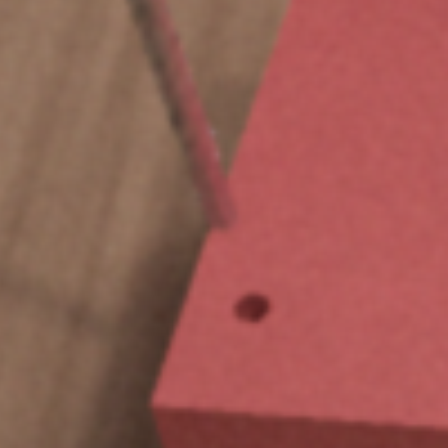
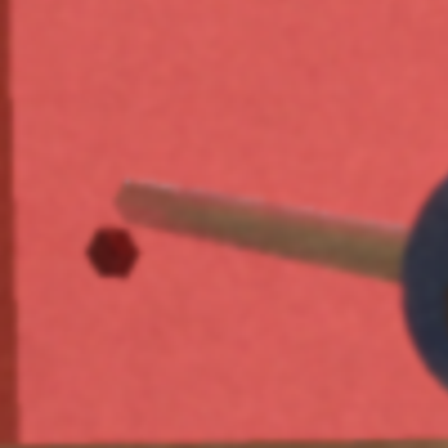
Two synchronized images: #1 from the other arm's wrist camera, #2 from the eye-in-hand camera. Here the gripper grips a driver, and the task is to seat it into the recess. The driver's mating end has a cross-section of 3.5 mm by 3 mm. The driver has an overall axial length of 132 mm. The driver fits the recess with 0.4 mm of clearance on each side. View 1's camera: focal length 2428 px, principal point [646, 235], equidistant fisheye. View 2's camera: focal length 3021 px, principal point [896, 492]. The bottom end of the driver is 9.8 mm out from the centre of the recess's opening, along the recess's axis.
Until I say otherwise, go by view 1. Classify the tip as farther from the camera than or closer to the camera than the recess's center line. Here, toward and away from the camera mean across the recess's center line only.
farther

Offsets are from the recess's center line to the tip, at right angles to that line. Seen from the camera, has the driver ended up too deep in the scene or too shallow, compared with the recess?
Too deep

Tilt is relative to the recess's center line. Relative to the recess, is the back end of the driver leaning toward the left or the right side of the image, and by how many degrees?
Toward the left side, 4 degrees

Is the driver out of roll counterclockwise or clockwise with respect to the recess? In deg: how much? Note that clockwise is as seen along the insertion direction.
1° counterclockwise

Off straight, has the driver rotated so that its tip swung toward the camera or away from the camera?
Away from the camera
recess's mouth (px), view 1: [252, 307]
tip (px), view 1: [223, 219]
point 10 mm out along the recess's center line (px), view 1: [235, 240]
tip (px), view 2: [134, 201]
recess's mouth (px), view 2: [112, 252]
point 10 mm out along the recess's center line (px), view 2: [165, 244]
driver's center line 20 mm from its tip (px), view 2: [248, 224]
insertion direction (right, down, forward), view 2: [-0.59, 0.00, 0.81]
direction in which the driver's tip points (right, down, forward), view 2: [-0.57, -0.15, 0.80]
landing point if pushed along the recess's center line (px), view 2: [84, 211]
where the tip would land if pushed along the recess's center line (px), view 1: [239, 285]
